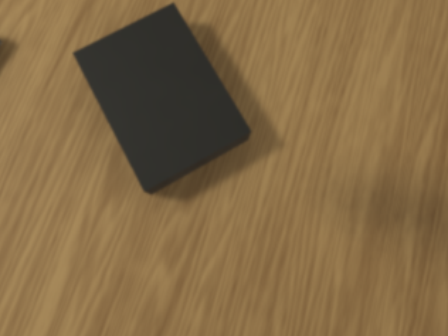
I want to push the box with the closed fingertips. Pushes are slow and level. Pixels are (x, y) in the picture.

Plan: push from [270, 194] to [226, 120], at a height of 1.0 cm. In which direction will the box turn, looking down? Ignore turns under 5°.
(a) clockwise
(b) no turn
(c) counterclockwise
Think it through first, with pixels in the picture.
In the picture, it goes mostly up.
The center of mass is at [162, 97].
The push's line passes right of the center of mass.
Pushing up, right of the center of mass, turns it counterclockwise.
Answer: c
